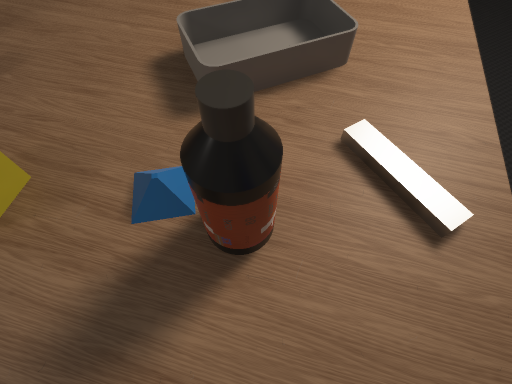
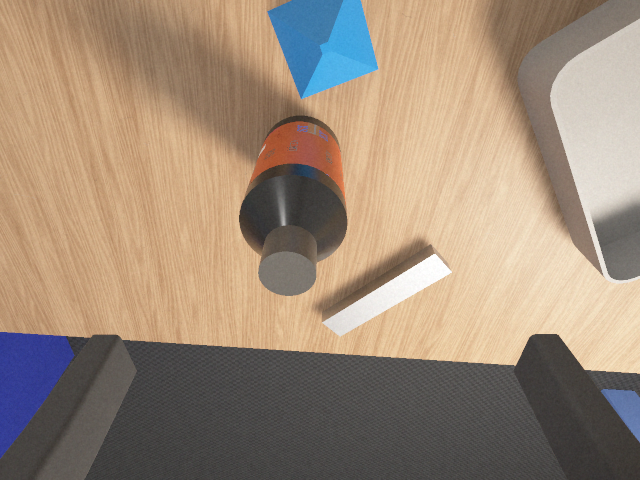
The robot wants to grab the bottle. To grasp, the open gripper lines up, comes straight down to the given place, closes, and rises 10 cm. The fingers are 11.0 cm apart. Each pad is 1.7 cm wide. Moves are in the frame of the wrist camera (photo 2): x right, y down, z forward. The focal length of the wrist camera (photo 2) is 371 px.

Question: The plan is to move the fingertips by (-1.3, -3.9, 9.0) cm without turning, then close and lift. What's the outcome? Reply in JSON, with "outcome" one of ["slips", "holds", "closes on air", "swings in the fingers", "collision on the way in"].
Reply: {"outcome": "holds"}

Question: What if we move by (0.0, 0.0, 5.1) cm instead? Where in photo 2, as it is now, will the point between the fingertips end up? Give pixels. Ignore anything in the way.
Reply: (322, 316)

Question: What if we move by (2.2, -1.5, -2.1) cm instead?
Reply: (422, 317)
